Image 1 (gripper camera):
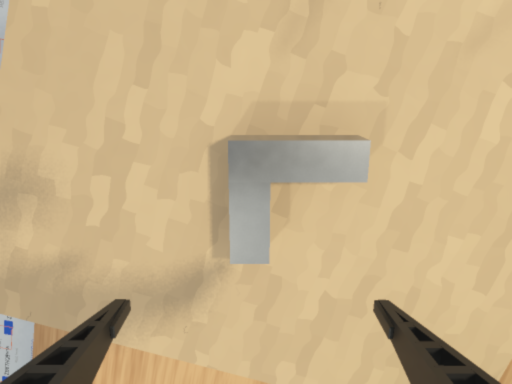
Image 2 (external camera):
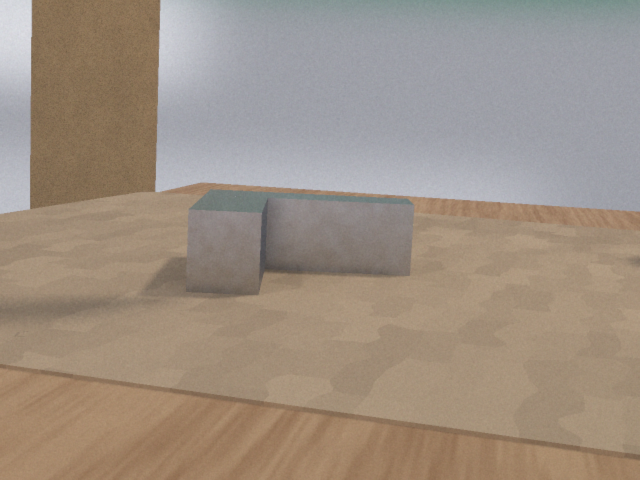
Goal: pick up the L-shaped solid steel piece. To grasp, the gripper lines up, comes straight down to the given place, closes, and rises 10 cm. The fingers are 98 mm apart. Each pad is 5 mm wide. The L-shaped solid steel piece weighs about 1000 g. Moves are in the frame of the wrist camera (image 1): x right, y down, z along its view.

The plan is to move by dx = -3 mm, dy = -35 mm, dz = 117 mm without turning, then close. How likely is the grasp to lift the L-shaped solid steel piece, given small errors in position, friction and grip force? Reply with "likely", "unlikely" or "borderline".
borderline

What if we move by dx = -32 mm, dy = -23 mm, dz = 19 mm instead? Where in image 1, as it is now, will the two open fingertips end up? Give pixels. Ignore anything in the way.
(75, 241) and (291, 242)

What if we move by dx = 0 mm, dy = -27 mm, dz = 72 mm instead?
(171, 223) and (335, 224)
